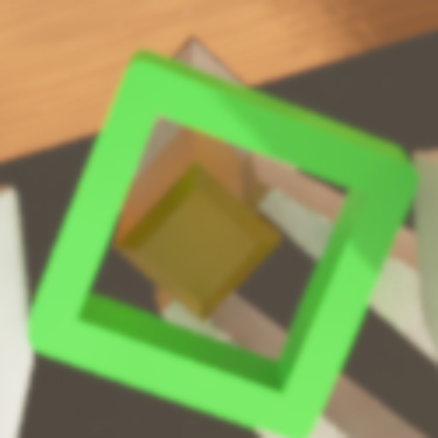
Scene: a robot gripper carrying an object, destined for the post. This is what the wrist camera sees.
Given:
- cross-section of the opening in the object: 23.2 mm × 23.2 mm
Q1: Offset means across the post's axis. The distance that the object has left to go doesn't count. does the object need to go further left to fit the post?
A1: yes
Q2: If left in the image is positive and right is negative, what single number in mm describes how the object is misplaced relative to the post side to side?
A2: -2 mm
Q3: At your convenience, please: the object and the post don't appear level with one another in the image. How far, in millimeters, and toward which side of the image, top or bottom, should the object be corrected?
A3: Toward the bottom, 2 mm
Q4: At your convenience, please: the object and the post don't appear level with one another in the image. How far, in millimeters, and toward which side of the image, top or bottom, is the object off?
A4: Toward the top, 2 mm
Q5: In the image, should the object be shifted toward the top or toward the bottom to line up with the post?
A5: Toward the bottom
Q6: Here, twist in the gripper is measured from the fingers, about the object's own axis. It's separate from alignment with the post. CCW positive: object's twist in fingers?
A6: -26°
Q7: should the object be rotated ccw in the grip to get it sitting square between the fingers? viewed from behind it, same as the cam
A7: yes
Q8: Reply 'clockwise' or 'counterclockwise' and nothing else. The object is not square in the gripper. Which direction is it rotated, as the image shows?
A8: clockwise
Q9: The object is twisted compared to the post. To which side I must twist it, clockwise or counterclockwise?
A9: Clockwise
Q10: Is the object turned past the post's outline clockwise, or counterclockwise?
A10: counterclockwise
